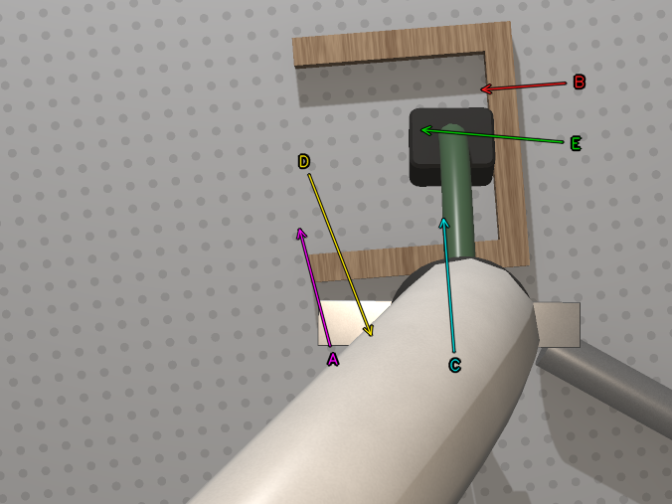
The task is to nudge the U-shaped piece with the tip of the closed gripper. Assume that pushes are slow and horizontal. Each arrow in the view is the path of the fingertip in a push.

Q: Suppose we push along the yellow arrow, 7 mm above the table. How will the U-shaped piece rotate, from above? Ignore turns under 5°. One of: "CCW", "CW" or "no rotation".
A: CCW

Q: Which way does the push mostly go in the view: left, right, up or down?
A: down
